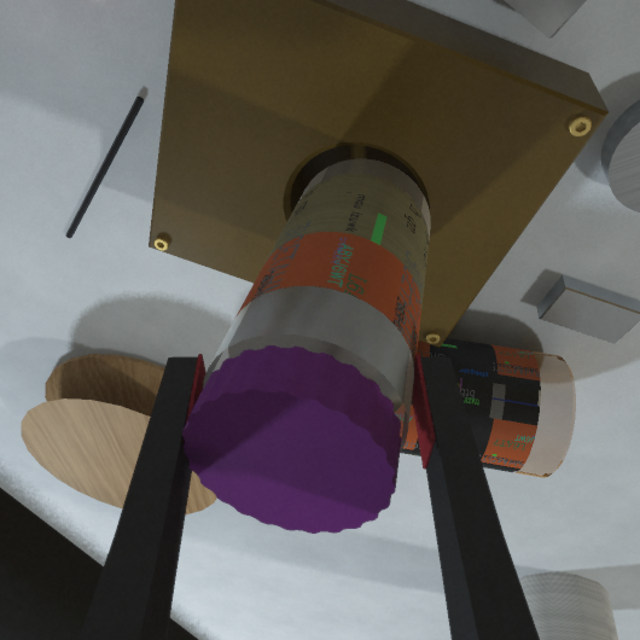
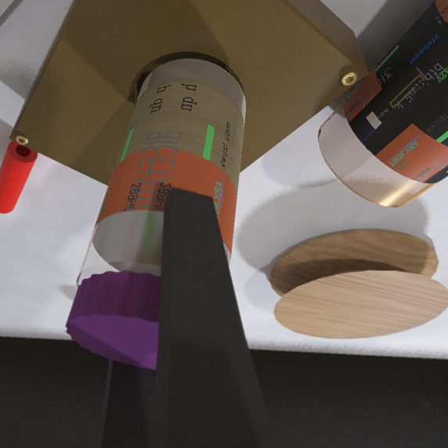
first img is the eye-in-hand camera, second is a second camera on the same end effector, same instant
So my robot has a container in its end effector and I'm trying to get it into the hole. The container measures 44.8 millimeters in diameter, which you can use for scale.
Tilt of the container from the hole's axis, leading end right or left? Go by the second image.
Right
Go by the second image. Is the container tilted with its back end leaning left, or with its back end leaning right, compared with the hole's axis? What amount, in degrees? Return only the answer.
Left, 6 deg
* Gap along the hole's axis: 2.4 mm
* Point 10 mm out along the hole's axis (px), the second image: (184, 120)
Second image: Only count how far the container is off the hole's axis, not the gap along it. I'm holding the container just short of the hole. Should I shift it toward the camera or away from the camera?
I should shift it away from the camera.
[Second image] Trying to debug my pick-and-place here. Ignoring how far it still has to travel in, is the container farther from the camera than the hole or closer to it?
Closer
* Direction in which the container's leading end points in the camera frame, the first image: [0.22, -0.60, 0.77]
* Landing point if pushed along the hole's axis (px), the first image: (364, 216)
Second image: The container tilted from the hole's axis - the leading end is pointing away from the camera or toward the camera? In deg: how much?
Toward, 1 deg
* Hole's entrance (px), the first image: (354, 211)
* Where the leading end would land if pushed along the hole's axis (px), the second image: (192, 100)
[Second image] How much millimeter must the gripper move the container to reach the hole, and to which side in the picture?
2.7 mm to the left
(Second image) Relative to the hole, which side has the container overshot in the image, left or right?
Right
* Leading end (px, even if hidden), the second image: (192, 104)
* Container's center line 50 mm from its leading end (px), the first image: (336, 305)
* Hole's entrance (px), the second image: (185, 105)
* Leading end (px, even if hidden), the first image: (363, 220)
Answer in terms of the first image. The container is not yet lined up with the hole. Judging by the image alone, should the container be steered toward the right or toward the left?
Toward the left
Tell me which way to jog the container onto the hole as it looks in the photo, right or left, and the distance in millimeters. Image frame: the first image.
Left, 3.5 millimeters
